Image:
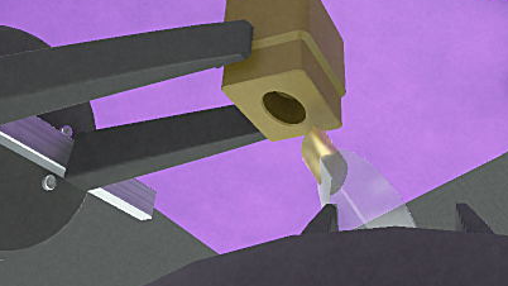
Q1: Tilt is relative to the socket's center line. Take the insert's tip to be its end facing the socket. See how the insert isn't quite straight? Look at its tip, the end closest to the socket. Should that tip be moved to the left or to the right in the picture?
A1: Right
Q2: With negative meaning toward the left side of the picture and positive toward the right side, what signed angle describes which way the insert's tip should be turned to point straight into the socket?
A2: +29°
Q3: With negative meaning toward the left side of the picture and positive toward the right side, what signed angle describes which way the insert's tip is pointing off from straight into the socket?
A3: -29°
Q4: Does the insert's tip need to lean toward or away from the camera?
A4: It needs to lean toward the camera.
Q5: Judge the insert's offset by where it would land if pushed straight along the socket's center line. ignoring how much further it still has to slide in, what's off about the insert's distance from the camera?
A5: it's too far
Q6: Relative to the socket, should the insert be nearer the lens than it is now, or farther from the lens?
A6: Nearer
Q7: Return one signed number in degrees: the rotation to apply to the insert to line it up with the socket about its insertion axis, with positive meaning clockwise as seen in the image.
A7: -26
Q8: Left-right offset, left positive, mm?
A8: -7.5 mm
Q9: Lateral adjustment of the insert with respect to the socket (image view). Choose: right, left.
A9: Left
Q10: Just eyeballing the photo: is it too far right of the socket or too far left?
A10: It's too far right.
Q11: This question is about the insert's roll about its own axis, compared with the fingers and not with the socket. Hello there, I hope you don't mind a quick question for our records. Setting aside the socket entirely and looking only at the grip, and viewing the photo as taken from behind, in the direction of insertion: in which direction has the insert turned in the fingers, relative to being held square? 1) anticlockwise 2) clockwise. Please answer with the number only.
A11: 2
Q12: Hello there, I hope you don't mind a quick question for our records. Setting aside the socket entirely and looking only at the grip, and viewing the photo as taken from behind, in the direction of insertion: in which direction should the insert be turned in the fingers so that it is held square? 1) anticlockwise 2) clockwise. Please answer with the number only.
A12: 1
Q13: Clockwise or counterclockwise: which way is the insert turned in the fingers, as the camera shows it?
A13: clockwise
